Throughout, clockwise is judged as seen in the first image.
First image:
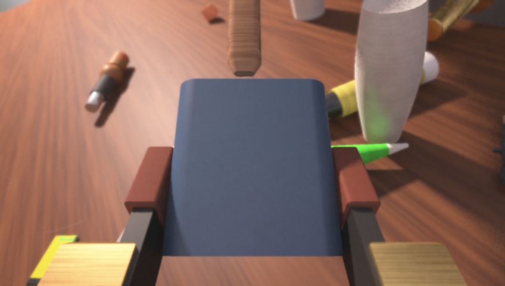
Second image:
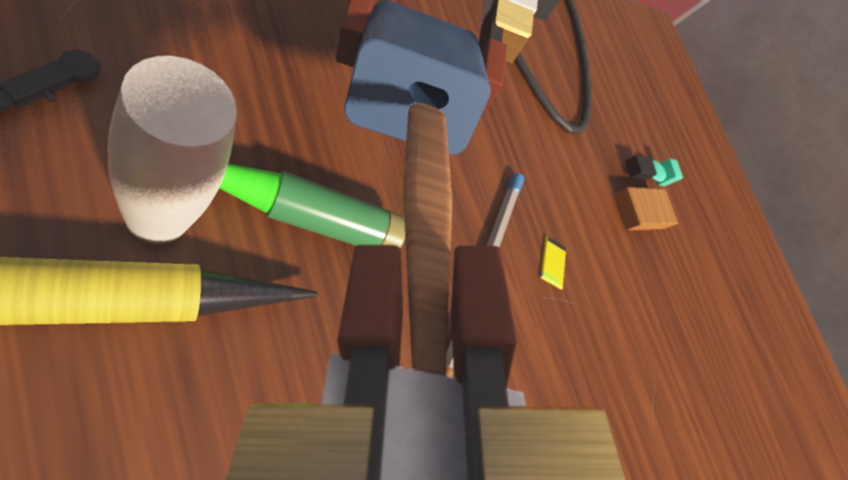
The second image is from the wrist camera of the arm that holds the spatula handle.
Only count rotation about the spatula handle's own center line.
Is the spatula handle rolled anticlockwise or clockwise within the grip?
Anticlockwise

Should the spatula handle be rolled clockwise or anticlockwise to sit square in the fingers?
Clockwise
